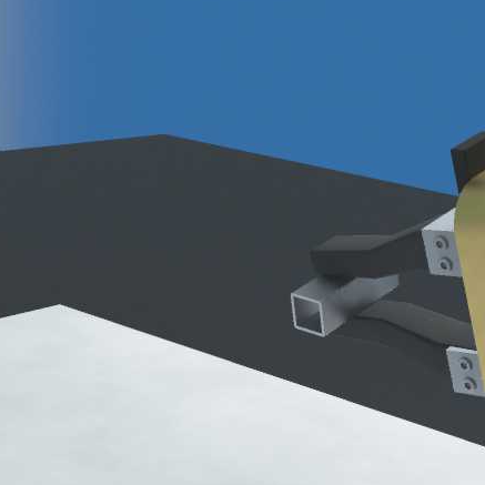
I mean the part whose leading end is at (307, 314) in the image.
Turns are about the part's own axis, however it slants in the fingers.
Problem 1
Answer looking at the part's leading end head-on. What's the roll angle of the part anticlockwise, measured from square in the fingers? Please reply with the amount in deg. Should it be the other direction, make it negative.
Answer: -8.8
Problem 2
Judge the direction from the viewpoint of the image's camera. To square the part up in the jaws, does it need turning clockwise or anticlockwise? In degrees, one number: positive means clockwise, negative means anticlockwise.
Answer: -8.8
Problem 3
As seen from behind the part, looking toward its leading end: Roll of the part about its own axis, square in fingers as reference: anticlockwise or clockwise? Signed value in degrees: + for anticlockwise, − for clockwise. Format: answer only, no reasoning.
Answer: 8.8
